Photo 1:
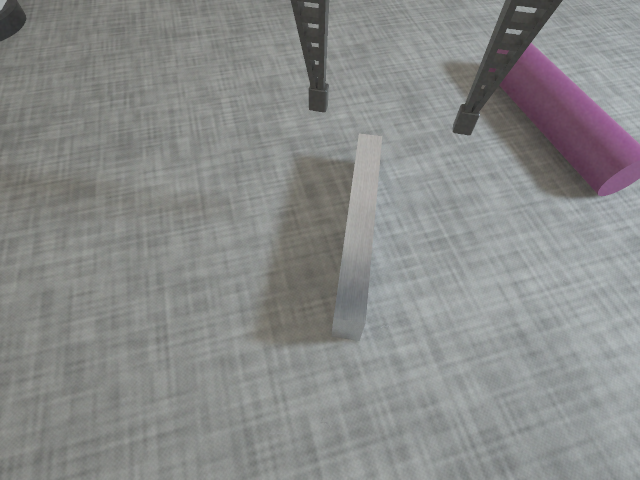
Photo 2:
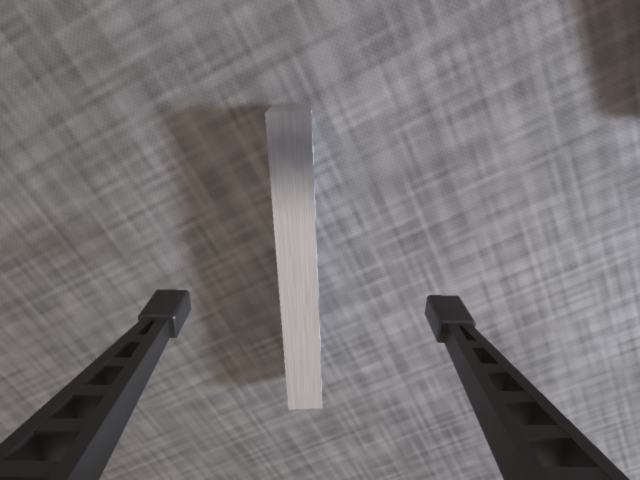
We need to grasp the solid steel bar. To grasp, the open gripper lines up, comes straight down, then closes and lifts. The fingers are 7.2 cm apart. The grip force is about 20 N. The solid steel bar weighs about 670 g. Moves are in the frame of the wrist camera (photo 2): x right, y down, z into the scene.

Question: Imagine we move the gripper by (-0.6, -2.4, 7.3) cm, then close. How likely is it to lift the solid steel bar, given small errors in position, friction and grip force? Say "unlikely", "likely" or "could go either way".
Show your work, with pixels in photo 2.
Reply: Open fingertips: (225, 227) and (374, 231)
Their height above the table: 1.3 cm
Way in: clear.
The fingers overlap it by 1.8 cm from their tips.
Width at the pads: 1.8 cm
Once gripped, the pads press on it head-on.
Weight: about 670 g
Center of mass: (299, 267), 1.9 cm horizontally from the middle of where it's gripped
The pads can hold that.
Answer: likely

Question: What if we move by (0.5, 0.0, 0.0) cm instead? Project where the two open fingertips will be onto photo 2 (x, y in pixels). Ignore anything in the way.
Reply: (207, 300) and (442, 304)

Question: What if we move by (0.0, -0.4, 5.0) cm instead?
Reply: (227, 273) and (395, 277)

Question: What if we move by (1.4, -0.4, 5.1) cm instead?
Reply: (261, 274) and (428, 277)

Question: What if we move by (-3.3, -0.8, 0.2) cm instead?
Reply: (86, 274) and (318, 279)

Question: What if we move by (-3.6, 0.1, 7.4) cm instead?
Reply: (162, 280) and (311, 283)

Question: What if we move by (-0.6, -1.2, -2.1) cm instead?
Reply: (143, 265) and (424, 272)

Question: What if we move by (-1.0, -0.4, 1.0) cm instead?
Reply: (169, 284) and (386, 288)
